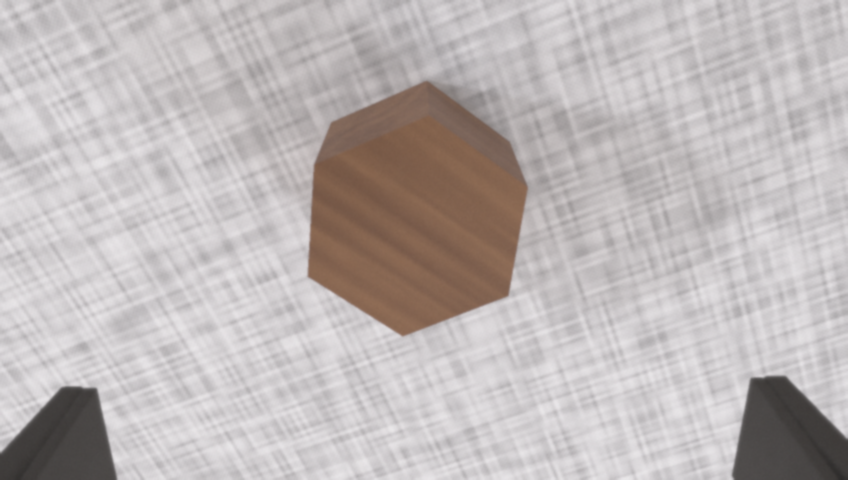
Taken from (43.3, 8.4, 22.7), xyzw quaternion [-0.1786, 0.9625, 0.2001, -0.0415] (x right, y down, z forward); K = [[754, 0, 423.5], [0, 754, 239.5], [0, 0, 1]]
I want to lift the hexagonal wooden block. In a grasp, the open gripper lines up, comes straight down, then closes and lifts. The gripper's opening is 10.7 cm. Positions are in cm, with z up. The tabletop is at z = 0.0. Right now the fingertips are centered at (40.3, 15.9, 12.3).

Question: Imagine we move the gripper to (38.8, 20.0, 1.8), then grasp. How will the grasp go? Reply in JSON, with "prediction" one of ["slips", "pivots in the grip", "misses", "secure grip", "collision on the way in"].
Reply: {"prediction": "misses"}
